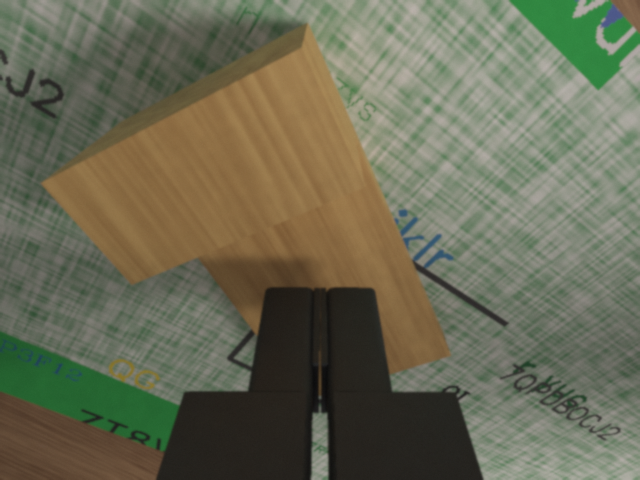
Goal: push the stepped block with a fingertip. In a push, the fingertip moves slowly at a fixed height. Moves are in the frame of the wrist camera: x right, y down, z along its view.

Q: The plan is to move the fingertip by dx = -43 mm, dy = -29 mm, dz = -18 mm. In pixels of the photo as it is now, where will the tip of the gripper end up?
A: (117, 188)

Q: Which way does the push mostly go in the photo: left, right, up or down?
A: left

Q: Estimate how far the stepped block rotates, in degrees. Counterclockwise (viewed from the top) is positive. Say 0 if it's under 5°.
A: -22
